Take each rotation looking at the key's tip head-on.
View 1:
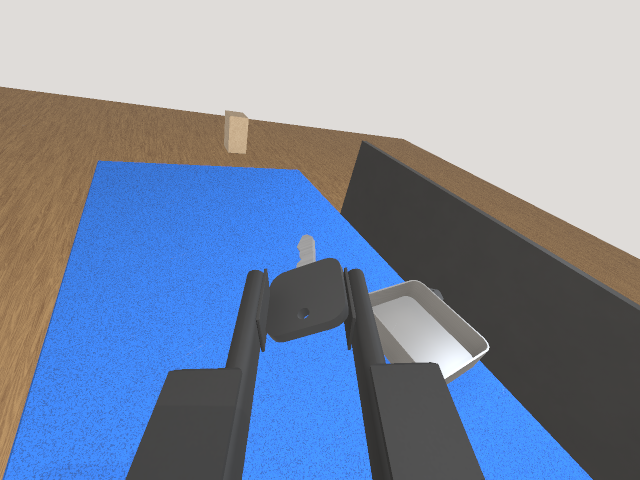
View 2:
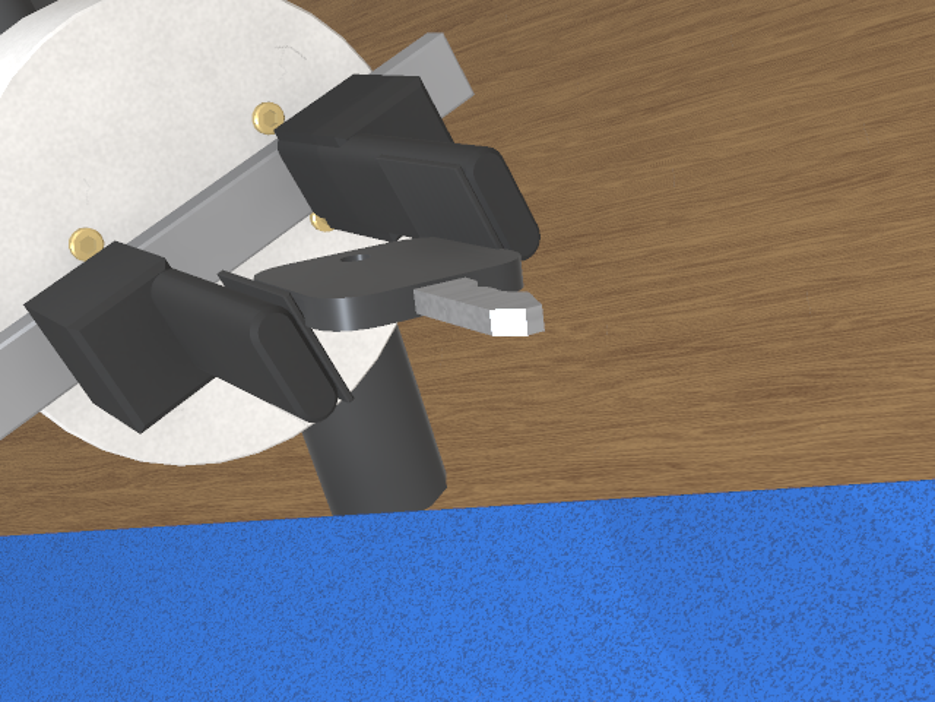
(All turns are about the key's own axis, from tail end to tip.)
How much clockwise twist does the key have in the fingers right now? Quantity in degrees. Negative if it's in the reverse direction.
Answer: +24

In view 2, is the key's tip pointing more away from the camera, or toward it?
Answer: Toward

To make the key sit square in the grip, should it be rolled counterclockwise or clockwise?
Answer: Counterclockwise
